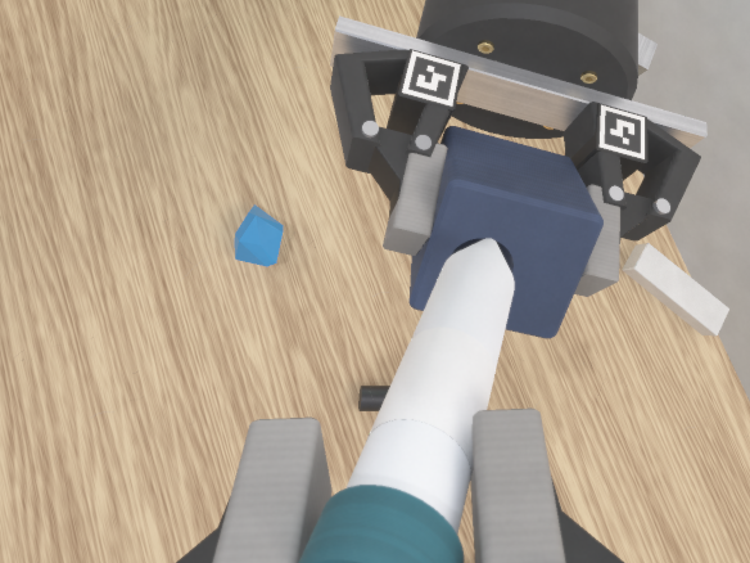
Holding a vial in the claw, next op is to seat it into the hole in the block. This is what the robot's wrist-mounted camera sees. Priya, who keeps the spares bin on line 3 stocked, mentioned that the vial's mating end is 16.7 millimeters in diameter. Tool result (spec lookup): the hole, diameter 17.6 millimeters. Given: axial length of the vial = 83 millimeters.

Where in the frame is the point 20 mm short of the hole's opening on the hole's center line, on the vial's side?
(487, 316)
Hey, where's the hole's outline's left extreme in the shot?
(447, 272)
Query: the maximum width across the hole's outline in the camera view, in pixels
66 px
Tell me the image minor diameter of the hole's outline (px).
56 px
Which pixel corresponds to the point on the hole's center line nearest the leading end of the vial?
(483, 286)
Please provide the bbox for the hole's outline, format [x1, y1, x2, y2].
[447, 238, 513, 294]
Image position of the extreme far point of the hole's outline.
(484, 294)
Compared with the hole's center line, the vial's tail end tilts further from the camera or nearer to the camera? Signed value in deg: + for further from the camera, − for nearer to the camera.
-2
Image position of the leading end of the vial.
(489, 245)
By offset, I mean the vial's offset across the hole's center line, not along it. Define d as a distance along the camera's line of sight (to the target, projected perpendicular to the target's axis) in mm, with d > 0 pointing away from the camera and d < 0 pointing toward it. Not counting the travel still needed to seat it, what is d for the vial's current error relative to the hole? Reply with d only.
-11.5
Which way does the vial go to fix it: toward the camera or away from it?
Away from the camera, 11.5 mm.
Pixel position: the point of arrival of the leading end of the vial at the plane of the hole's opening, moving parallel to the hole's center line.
(486, 228)
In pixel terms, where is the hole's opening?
(480, 267)
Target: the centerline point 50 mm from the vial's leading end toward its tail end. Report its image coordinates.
(437, 403)
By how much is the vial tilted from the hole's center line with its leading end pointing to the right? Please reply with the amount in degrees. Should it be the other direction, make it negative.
15
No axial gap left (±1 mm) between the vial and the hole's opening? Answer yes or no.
No
